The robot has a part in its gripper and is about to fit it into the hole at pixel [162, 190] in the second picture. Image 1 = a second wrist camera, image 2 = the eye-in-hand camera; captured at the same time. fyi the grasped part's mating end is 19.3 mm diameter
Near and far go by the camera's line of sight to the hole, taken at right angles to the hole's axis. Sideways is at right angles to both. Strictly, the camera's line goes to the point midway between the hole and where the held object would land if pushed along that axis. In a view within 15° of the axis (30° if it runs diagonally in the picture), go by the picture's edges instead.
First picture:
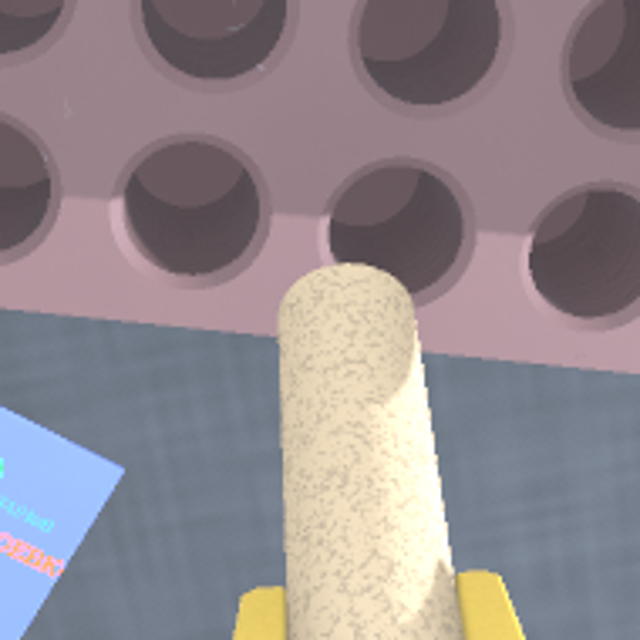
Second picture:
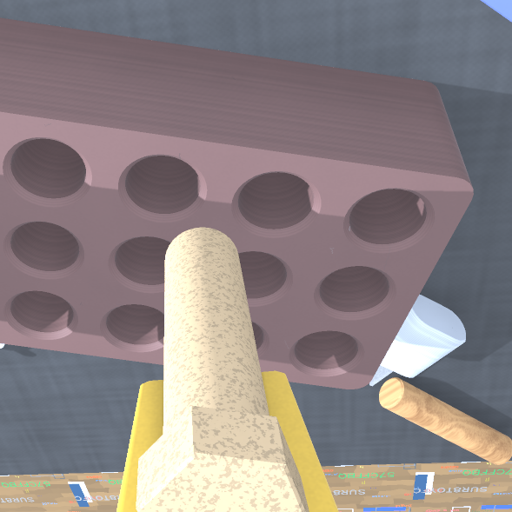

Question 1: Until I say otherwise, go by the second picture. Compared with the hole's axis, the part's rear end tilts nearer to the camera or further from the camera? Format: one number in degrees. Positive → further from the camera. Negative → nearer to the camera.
-20
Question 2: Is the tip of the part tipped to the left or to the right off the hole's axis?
Left
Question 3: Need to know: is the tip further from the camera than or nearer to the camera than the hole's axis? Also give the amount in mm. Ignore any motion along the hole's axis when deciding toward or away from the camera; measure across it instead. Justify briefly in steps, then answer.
The second picture: tip at (201, 259), hole at (162, 190)
The first picture: tip at (345, 311), hole at (397, 235)
Let g be the gap along the axis, d the offset away from the second picture's camera, and s the offset to the right in the second picture
s ≈ 11.9 mm
In the second picture it looks 17.2 mm out along the axis: 0.65 g + 0.76 d - 0.03 s = 17.2
In the first picture it looks 5.9 mm out along the axis: 0.31 g - 0.82 d - 0.47 s = 5.9
Solving: g = 30.1 mm, d = -2.6 mm
Answer: 2.6 mm nearer
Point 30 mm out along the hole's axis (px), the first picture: (428, 293)
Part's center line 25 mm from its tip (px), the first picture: (356, 433)
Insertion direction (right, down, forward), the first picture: [-0.05, -0.36, 0.93]
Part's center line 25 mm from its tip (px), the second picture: (205, 304)
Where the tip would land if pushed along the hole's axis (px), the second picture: (203, 185)
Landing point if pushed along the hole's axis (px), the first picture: (324, 251)
